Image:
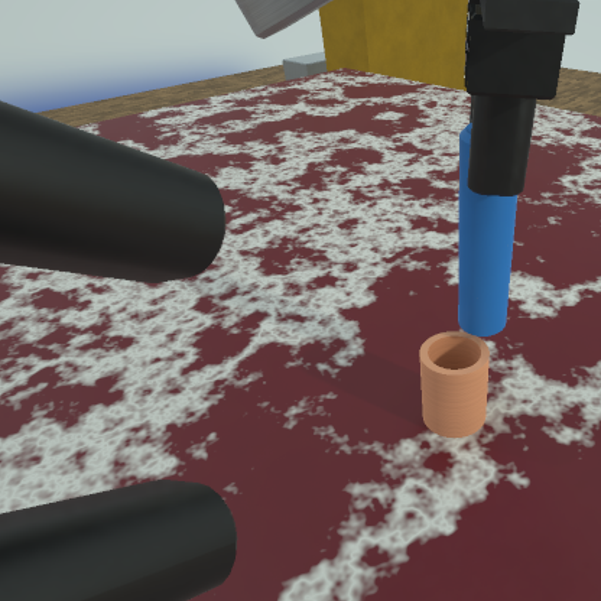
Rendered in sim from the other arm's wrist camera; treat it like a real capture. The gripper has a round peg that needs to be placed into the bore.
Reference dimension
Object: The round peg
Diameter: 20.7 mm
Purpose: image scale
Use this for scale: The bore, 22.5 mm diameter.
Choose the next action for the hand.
Tilt the round peg's top 4 degrees further from the camera, pivoting on its bottom. Shift the round peg 11.4 mm to the left and 14.8 mm nearer to the camera. Then push it straight in.
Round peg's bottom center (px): (481, 324)
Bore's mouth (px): (454, 352)
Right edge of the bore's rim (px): (481, 352)
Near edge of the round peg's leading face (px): (481, 336)
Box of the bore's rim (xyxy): [427, 336, 481, 369]
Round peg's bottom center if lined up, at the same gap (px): (454, 344)
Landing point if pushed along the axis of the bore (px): (481, 331)
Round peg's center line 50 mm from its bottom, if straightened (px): (486, 215)
